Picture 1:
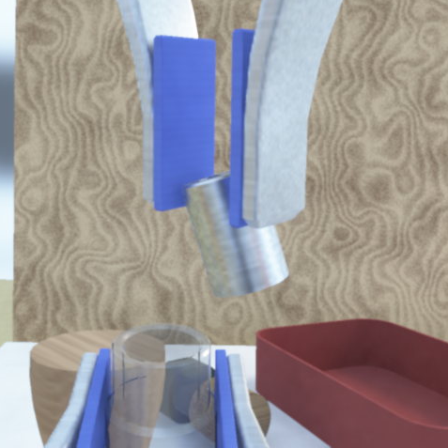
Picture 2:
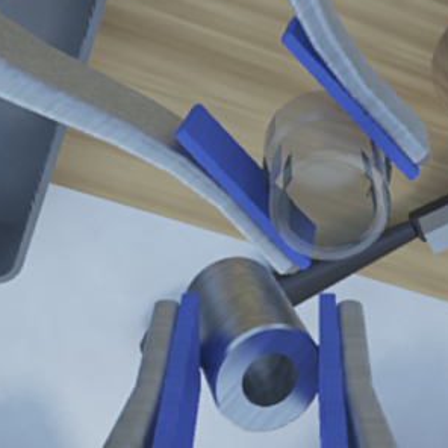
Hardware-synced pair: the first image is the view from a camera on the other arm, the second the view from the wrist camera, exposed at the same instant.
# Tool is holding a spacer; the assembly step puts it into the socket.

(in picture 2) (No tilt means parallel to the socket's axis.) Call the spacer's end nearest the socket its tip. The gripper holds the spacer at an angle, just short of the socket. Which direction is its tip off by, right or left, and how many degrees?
Left, 17 degrees
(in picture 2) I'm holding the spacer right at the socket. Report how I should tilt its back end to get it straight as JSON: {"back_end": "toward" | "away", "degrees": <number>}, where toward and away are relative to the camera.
{"back_end": "away", "degrees": 7}
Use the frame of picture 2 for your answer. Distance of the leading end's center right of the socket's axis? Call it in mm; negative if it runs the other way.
-15.4
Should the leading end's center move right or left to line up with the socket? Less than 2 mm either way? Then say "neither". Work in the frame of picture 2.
right
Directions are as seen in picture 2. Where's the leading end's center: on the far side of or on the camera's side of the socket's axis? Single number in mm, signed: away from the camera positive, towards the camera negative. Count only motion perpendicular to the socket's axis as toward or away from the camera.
8.8
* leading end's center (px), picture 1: [250, 282]
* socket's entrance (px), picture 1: [161, 342]
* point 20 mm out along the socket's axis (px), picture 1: [161, 246]
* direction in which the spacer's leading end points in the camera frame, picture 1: [0.29, 0.96, 0.02]
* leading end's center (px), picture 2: [231, 304]
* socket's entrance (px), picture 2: [330, 207]
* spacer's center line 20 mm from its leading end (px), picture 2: [266, 374]
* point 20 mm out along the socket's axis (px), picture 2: [335, 275]
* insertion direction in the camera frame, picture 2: [0.00, -0.27, 0.96]
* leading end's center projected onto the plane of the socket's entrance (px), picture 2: [236, 253]
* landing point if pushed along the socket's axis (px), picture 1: [248, 352]
